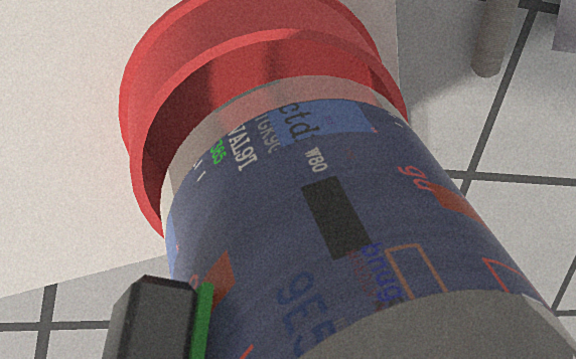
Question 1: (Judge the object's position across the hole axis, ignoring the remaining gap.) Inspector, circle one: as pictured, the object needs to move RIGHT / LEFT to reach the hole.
Left

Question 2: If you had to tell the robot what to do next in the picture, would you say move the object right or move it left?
I'd say move it left.

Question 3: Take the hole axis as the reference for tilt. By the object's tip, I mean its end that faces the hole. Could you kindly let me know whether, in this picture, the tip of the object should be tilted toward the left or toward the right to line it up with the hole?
The tip should be tilted toward the right.

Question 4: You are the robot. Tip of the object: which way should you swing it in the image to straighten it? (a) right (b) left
a

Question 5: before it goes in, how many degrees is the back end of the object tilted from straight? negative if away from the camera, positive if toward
-2°

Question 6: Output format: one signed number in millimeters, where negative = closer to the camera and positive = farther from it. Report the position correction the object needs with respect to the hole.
-1
